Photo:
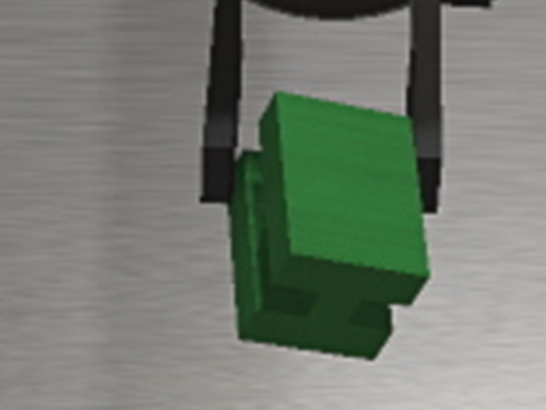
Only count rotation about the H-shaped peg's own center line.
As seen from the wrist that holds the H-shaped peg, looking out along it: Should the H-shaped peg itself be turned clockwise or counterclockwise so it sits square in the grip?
Clockwise
